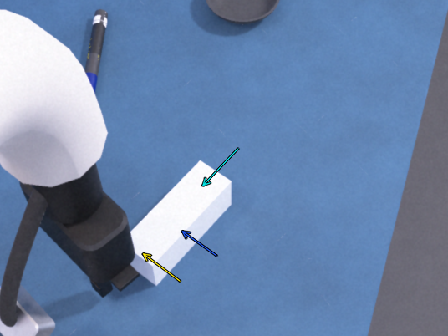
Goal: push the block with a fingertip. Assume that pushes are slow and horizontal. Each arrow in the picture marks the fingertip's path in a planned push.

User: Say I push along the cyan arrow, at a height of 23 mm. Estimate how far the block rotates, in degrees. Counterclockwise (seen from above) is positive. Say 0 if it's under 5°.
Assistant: 0
